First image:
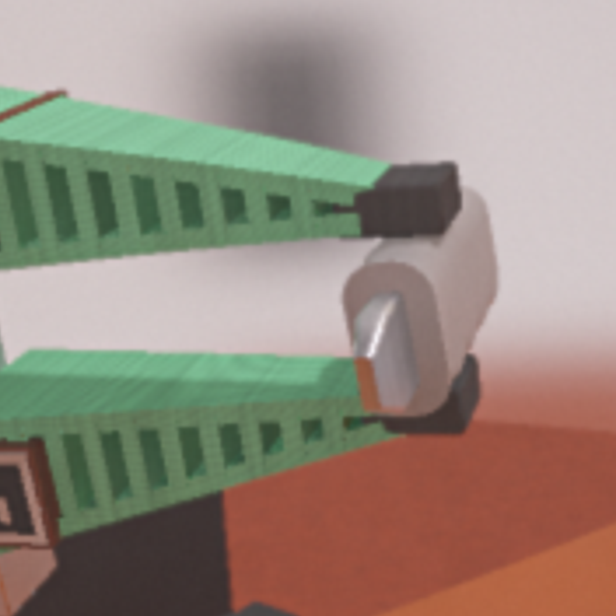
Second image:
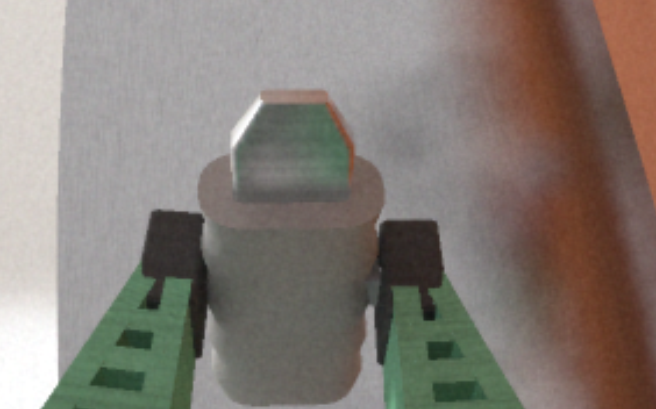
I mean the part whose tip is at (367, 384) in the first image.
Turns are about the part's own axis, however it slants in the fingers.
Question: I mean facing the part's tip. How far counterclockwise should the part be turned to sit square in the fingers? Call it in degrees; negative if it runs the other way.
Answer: -4.2
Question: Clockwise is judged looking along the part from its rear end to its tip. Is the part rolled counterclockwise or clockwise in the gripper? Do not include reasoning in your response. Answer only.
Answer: clockwise
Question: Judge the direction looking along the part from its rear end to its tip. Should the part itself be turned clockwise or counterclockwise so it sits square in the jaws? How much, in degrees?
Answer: 4.2° counterclockwise
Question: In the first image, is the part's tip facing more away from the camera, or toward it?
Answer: toward
